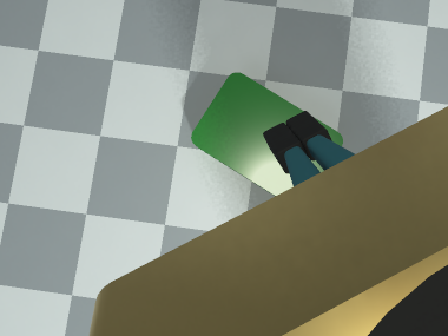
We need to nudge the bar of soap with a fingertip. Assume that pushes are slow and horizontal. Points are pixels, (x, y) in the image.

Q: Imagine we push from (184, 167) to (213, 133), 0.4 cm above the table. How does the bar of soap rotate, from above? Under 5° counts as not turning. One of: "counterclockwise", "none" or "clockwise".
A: clockwise
